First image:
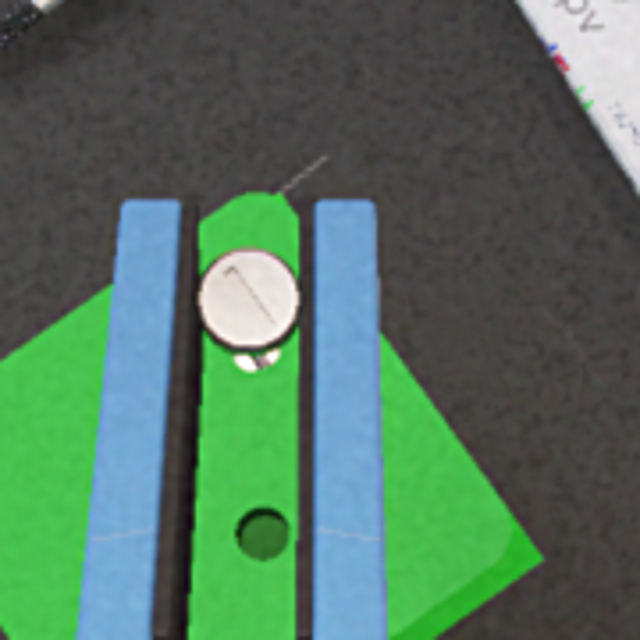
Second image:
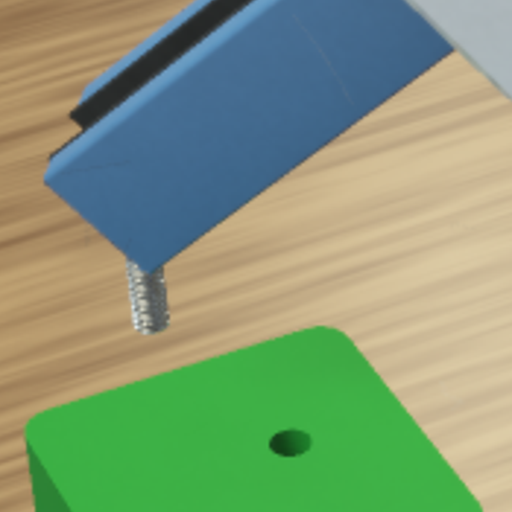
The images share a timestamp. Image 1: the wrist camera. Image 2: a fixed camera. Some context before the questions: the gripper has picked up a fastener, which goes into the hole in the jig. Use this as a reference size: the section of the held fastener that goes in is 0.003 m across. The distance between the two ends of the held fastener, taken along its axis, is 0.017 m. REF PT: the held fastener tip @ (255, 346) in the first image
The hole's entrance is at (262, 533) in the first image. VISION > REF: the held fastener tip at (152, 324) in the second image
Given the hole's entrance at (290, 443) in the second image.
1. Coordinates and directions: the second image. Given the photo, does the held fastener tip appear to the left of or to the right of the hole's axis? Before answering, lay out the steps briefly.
Tip at (152, 324), hole at (290, 443)
Gap along the axis ≈ 11.5 mm
Pushed straight in, it lands at (163, 434)
Its miss has a component of 125.4 px to the left
Scale that way ≈ 12.17 px/mm
Offset = 125.4 / 12.17 = 10.3 mm
=> left
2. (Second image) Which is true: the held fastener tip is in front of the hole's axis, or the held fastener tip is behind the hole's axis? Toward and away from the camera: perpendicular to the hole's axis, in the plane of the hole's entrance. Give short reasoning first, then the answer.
Tip at (152, 324), hole at (290, 443)
Gap along the axis ≈ 11.5 mm
Pushed straight in, it lands at (163, 434)
Its miss has a component of 20.4 px away from the viewer
Scale that way ≈ 7.54 px/mm
Offset = 20.4 / 7.54 = 2.7 mm
=> behind
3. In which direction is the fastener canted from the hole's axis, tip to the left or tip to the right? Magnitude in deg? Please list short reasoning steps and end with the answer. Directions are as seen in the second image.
Tip at (152, 324)
10 mm back along its center line: (139, 222)
If it were straight, that would be at (141, 223)
The difference has a component of 1.3 px to the left
At about 12.75 px/mm, that's 1.3 / 12.75 = 0.1 mm
Its top leans asin(0.1 / 10) = 1° that way, so its tip points to the right
=> right, 1°
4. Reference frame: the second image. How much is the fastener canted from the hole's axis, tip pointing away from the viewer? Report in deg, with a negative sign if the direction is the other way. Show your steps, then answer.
If it were straight, the fastener would be seen about 54° from end-on
It's seen about 54° from end-on
Its top leans 54 - 54 = 0°
=> 0
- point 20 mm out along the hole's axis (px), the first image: (254, 513)
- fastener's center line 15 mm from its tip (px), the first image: (249, 306)
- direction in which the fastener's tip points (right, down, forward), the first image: [-0.01, 0.13, 0.99]
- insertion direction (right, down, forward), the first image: [0.00, 0.12, 0.99]
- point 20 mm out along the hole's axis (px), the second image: (275, 246)
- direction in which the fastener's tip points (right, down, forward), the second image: [0.04, 0.82, 0.57]
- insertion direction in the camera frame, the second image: [0.03, 0.82, 0.58]
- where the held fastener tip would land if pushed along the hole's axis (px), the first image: (260, 370)
